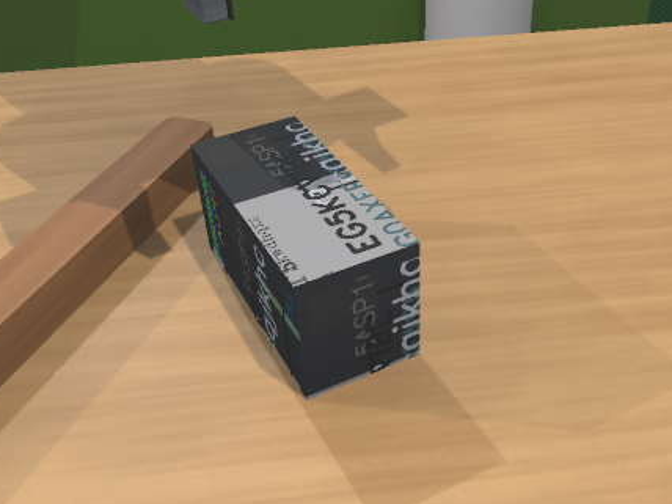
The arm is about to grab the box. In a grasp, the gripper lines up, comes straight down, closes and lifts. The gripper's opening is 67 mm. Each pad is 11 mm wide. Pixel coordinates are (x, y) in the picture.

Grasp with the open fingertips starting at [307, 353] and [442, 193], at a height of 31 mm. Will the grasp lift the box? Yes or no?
No
